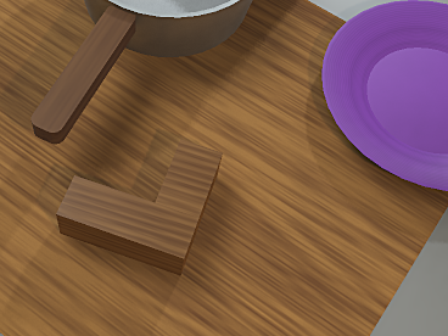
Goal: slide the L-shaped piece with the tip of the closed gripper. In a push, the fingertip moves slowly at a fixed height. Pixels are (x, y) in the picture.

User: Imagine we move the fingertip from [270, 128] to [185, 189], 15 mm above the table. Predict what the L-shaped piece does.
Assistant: It slides along with almost no turn.
